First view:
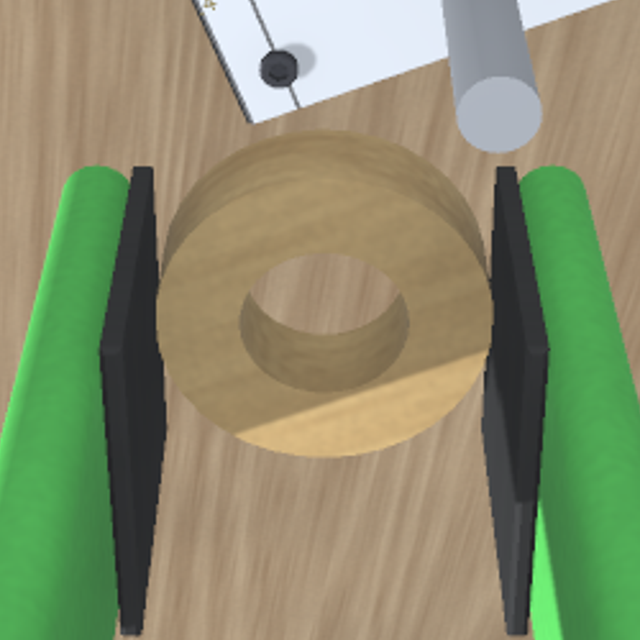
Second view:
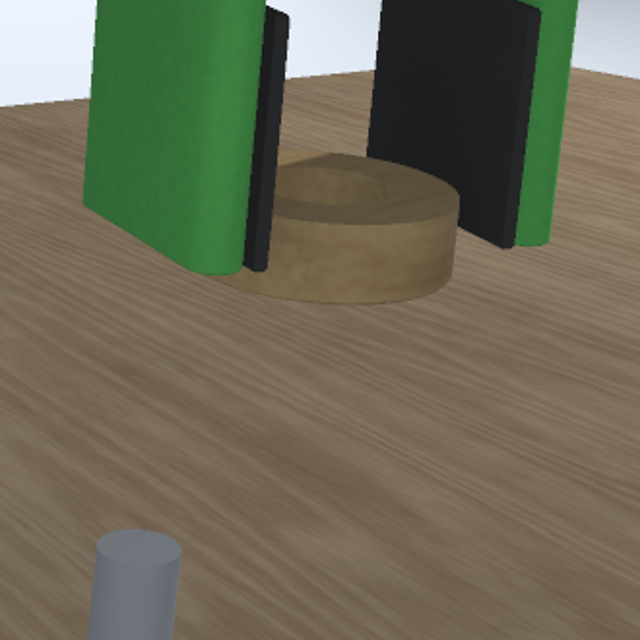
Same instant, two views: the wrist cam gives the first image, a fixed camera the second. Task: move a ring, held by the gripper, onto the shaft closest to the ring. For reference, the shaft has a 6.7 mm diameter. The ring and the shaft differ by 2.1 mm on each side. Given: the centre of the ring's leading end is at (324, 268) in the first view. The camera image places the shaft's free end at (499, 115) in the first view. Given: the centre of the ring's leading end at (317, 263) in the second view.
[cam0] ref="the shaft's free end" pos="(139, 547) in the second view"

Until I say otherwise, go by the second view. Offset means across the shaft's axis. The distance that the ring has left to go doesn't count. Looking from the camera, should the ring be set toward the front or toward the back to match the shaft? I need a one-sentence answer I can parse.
It should be set toward the front.

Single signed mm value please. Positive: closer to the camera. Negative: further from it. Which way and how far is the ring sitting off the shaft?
-7

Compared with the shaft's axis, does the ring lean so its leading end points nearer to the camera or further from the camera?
Nearer

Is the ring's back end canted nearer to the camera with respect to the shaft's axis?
No

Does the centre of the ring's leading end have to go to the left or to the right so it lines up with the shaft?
Left

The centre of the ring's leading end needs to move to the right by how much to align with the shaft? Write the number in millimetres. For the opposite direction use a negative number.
-11

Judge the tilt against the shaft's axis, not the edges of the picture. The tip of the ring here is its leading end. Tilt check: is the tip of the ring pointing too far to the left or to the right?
right

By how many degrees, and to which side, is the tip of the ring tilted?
2° to the right
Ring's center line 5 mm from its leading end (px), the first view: (324, 310)
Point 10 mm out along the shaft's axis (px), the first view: (510, 175)
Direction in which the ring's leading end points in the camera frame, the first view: [0.00, -0.49, 0.87]
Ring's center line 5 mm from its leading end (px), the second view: (323, 204)
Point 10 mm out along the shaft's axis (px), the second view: (152, 431)
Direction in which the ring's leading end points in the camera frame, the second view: [-0.12, 0.96, 0.25]
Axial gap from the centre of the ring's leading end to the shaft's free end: 23 mm
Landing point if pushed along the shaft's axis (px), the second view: (285, 523)
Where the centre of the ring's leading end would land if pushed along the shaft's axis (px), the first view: (326, 116)
